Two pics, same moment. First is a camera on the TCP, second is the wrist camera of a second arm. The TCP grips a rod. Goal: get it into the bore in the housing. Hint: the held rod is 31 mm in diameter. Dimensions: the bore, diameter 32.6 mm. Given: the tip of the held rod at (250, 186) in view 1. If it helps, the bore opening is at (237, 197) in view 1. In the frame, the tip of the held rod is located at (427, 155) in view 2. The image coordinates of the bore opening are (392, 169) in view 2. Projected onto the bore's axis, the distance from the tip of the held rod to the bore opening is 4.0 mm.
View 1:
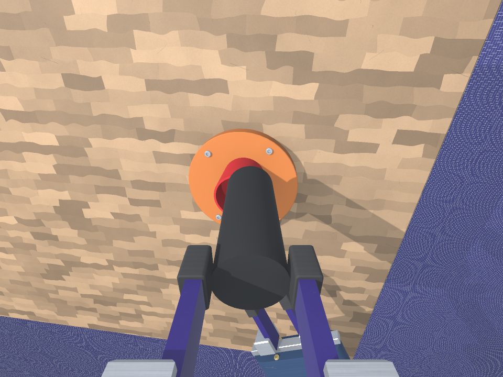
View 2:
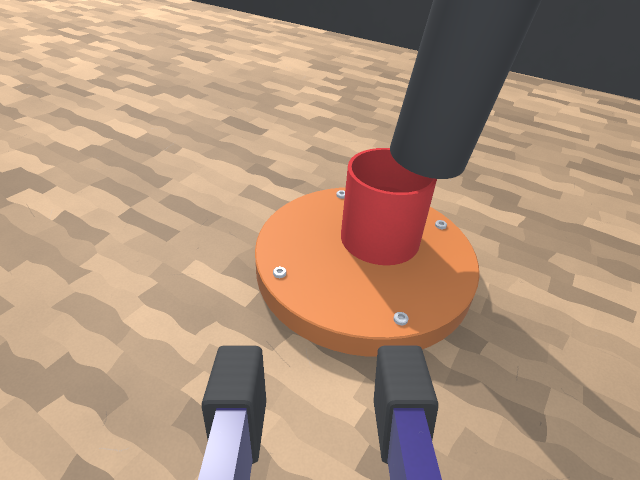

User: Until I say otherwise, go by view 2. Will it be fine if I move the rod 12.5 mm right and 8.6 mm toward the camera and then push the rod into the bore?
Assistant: No. That move goes the wrong way. Swing the rod's rear end 6° left and 2° away from the camera, pivoting on its leading end. Shift the rod 12.5 mm left and 8.6 mm toward the camera. Then guide it straight in.
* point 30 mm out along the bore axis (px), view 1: (229, 221)
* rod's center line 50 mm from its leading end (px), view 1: (250, 233)
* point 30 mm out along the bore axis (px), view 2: (405, 96)
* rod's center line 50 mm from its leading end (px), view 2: (476, 25)
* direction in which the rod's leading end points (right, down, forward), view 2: [-0.14, 0.71, 0.69]
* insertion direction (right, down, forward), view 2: [-0.05, 0.76, 0.65]
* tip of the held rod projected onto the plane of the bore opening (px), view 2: (425, 164)
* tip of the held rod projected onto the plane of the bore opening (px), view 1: (250, 184)
